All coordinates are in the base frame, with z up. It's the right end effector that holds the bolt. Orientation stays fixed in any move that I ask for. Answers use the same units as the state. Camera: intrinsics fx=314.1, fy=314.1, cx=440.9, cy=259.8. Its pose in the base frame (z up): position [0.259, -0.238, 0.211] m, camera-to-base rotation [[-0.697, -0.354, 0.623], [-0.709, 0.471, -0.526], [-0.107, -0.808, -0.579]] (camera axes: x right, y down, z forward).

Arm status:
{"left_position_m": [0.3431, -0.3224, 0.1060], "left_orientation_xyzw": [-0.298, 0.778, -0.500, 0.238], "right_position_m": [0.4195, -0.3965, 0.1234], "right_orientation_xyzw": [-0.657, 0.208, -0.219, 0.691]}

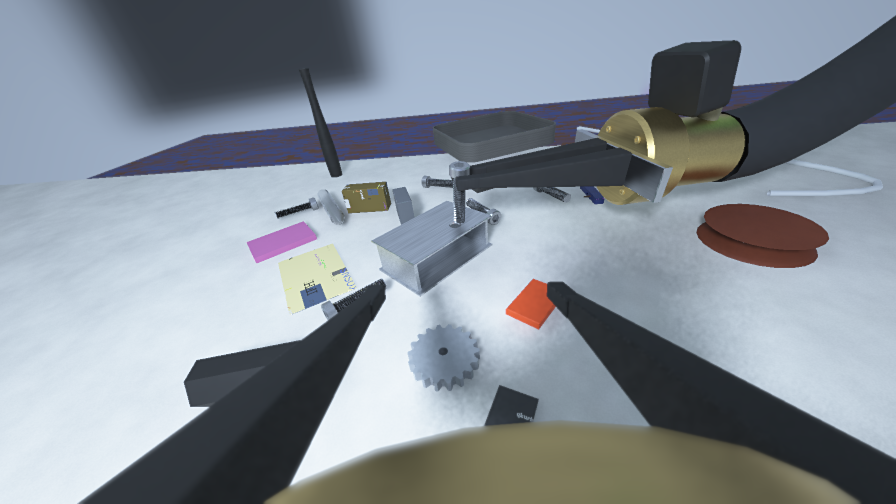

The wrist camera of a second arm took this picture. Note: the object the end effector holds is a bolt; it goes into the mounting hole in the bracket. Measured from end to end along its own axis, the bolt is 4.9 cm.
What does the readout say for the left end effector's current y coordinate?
-0.3224
